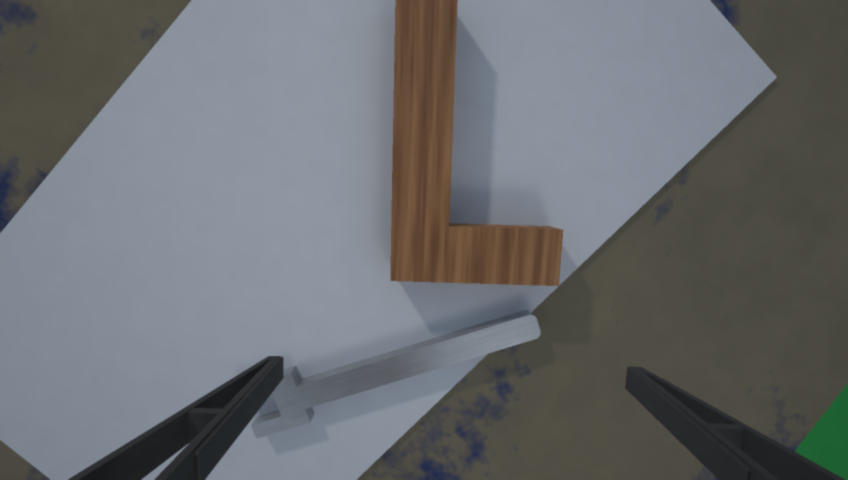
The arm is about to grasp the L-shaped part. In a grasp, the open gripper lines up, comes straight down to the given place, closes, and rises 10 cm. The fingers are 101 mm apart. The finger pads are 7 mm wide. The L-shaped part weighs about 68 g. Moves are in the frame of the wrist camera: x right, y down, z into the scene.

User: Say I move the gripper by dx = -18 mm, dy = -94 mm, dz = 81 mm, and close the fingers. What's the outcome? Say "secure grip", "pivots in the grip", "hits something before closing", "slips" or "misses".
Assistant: secure grip
